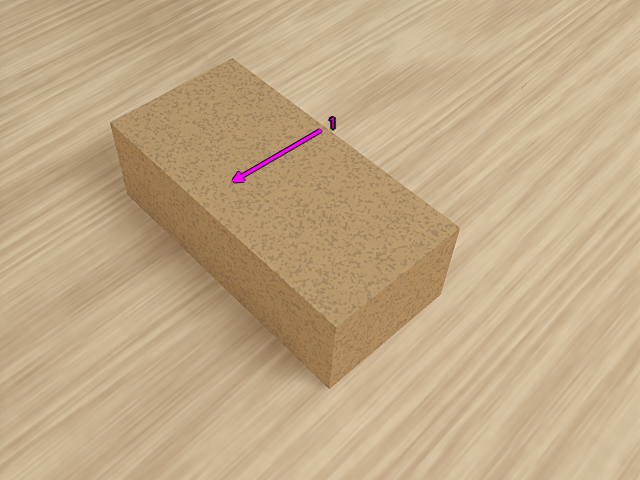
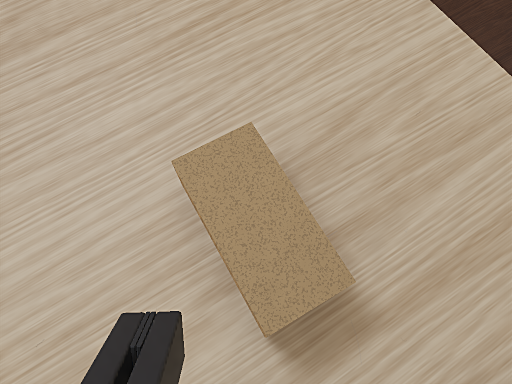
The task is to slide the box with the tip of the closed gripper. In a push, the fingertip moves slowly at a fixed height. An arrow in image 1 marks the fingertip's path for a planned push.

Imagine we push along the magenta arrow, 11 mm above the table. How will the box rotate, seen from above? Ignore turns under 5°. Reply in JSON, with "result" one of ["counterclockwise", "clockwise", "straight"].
{"result": "counterclockwise"}

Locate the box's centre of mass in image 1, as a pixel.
[276, 209]
